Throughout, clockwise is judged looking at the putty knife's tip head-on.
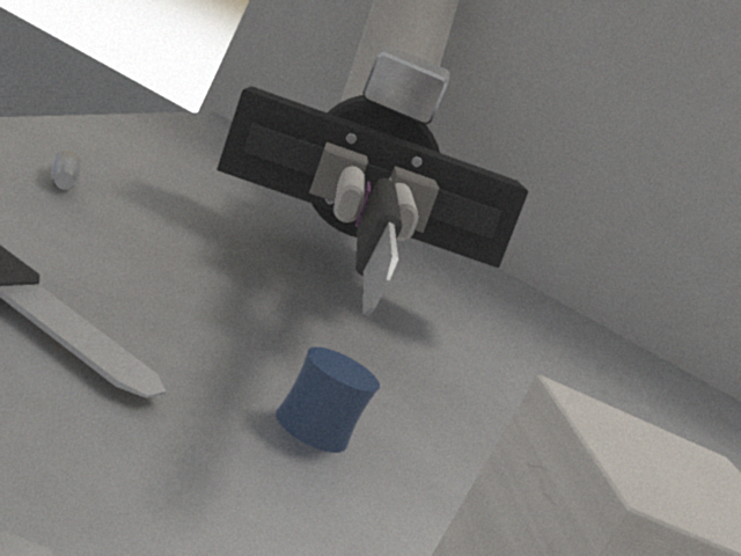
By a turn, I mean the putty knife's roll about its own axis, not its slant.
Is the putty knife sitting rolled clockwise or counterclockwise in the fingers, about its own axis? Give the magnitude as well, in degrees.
clockwise, 7 degrees
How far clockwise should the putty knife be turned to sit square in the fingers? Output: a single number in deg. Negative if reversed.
-7
